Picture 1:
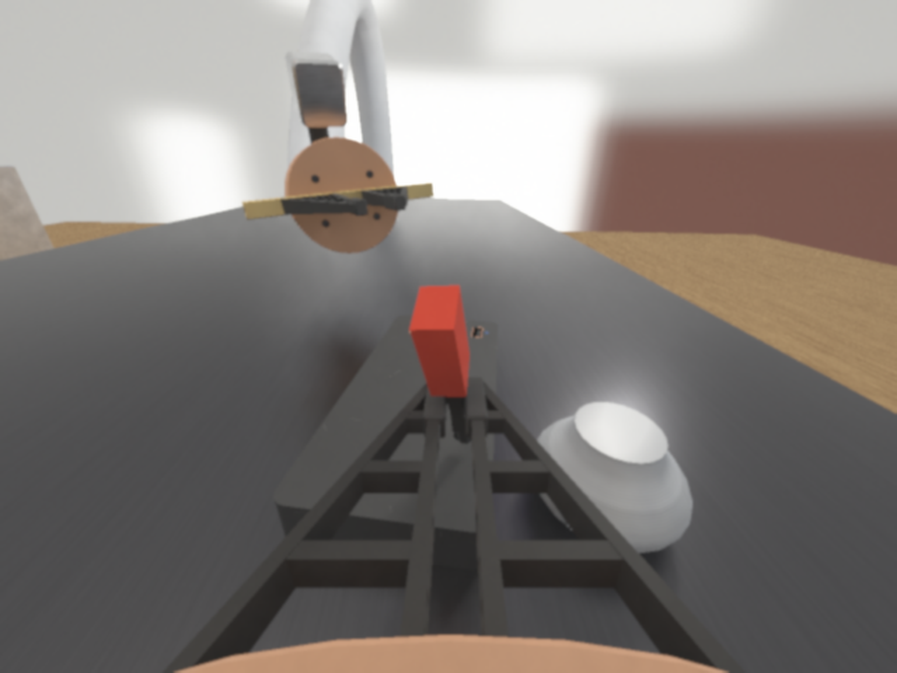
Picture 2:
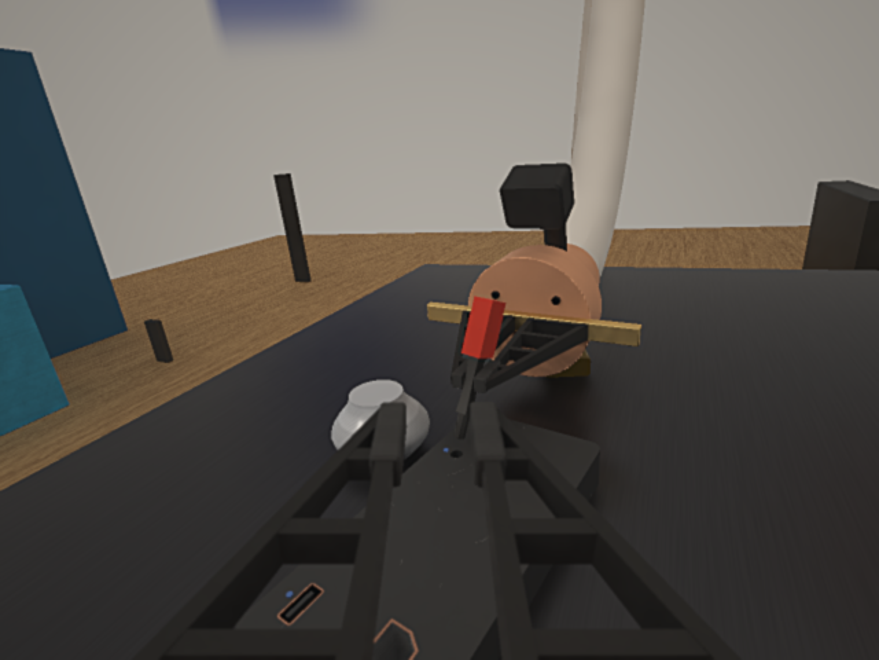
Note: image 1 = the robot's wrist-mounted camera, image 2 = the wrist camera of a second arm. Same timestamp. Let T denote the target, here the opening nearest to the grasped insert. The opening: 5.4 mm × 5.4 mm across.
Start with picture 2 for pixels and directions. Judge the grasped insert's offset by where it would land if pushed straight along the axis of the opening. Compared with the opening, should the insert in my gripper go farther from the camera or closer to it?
It should go closer to the camera.

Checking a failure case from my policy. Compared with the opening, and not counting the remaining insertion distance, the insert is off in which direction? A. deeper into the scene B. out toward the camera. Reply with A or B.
A

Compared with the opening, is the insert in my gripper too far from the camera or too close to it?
It's too far from the camera.

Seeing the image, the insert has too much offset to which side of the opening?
The right

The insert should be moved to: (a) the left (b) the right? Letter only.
a

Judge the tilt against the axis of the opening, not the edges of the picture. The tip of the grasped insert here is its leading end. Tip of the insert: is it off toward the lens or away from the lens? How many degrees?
Toward the lens, 15°

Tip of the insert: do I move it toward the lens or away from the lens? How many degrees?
Away from the lens, 15°

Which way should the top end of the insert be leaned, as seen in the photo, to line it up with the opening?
Left
